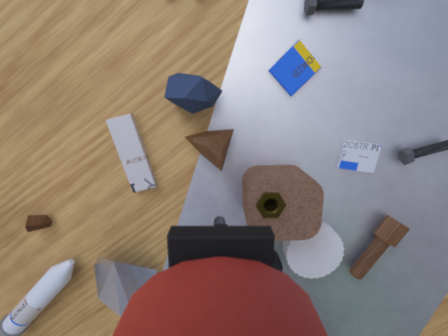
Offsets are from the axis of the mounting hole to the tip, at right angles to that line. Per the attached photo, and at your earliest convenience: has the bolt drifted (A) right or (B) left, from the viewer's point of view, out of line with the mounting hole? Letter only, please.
B
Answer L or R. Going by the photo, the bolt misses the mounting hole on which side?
L
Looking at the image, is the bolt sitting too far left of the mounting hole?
Yes
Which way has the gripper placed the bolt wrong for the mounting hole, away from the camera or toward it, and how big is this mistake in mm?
Away from the camera, 2.4 mm.
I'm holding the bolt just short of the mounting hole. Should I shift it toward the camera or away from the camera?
I should shift it toward the camera.
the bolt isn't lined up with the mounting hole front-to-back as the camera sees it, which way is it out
back, away from the camera
